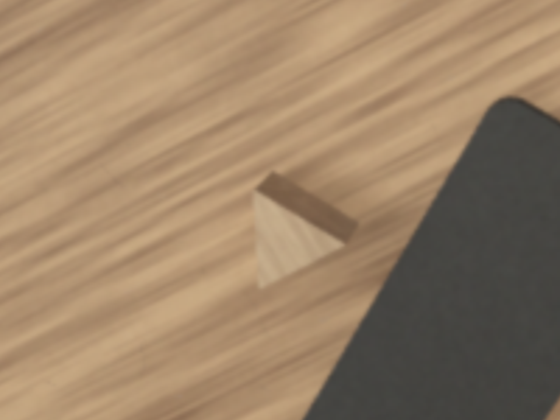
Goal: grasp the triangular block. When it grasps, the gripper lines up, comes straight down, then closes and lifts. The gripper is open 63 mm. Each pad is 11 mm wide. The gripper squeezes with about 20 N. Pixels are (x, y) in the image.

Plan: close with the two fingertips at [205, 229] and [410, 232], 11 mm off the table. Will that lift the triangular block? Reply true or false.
true
